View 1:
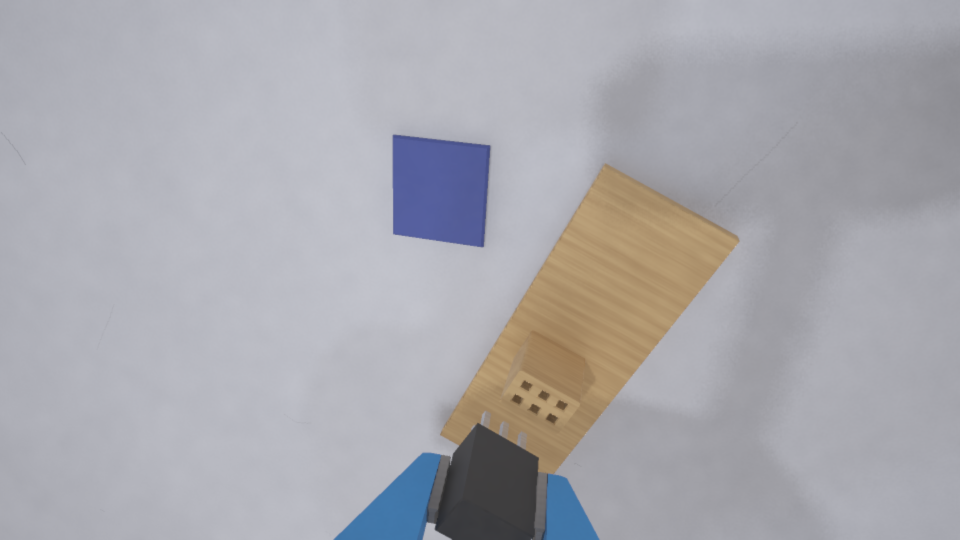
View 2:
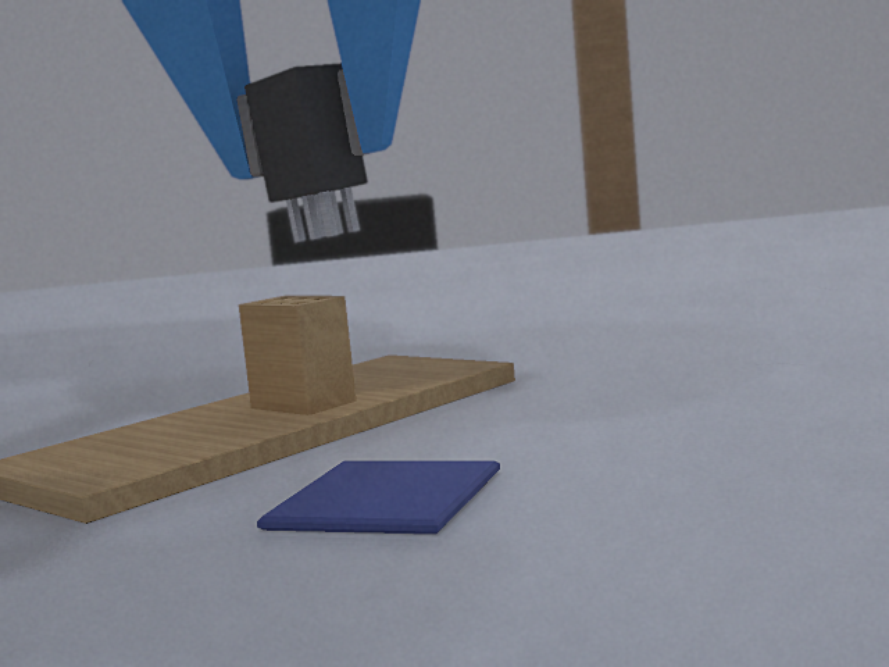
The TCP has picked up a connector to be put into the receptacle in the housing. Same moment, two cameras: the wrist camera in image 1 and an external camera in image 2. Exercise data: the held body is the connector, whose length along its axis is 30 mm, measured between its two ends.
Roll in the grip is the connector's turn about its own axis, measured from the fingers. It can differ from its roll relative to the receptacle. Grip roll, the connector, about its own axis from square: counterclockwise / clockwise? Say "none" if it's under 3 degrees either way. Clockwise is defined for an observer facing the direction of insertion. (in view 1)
Clockwise

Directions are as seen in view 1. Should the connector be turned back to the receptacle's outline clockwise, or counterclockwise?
counterclockwise

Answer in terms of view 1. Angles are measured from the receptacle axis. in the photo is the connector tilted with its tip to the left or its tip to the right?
left

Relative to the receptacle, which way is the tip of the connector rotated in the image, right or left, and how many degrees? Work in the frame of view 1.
Left, 6 degrees

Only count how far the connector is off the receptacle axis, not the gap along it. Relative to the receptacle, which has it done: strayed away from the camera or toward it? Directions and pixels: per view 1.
away

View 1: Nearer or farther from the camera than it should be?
farther
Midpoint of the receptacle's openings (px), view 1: (539, 402)
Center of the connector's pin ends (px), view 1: (499, 431)
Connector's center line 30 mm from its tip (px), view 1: (483, 534)
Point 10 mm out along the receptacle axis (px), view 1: (533, 428)
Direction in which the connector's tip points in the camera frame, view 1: [0.13, -0.41, 0.90]
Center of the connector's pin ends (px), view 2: (327, 236)
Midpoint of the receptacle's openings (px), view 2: (291, 300)
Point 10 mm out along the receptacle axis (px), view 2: (285, 247)
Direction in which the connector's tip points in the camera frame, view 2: [0.19, 0.97, 0.12]
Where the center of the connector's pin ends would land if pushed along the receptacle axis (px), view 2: (333, 296)
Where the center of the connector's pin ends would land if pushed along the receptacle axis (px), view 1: (507, 402)
